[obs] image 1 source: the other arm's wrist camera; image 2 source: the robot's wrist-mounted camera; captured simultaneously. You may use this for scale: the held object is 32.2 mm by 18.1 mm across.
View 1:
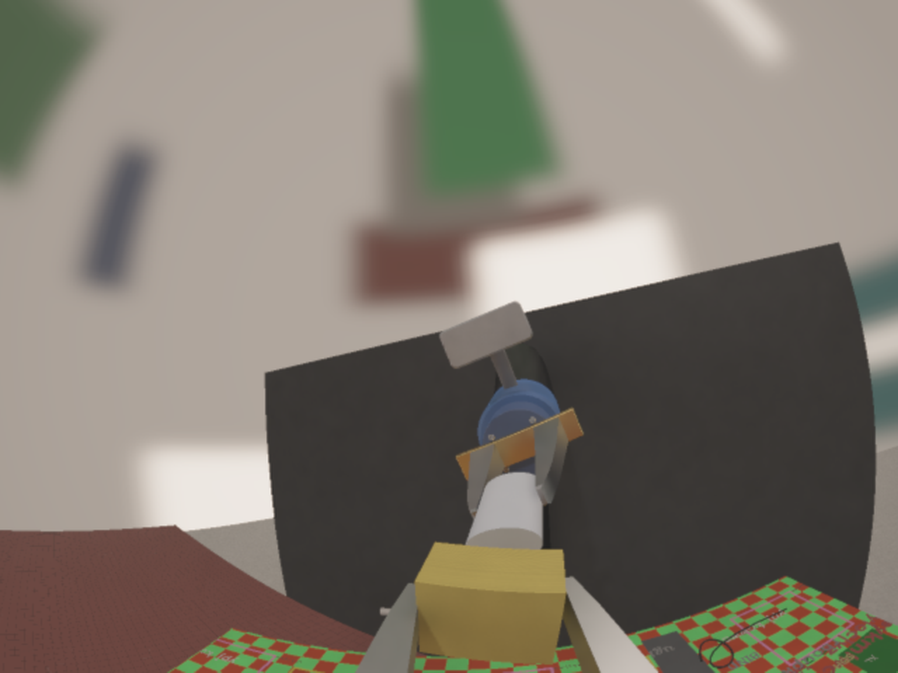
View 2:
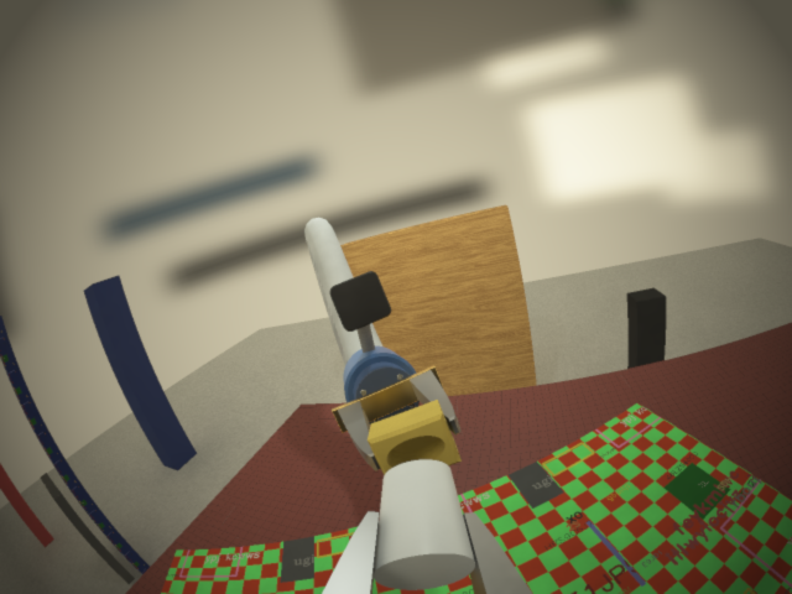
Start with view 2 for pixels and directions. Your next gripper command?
Roll the held object 12° counterclockwise, as seen from its tail end. Then guide it straight in.
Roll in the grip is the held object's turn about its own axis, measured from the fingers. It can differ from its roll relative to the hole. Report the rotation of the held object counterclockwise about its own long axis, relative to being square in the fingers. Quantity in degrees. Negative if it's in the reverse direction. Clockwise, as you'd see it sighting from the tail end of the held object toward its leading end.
13
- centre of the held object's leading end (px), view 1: (503, 546)
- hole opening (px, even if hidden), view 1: (496, 580)
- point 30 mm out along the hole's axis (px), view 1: (504, 539)
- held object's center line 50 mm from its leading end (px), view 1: (511, 497)
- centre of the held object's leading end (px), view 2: (417, 476)
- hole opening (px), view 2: (415, 453)
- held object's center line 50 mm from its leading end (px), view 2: (422, 547)
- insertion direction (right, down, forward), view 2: [0.02, -0.02, 1.00]
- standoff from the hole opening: 24 mm
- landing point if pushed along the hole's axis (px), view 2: (415, 453)
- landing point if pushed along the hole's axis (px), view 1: (496, 580)
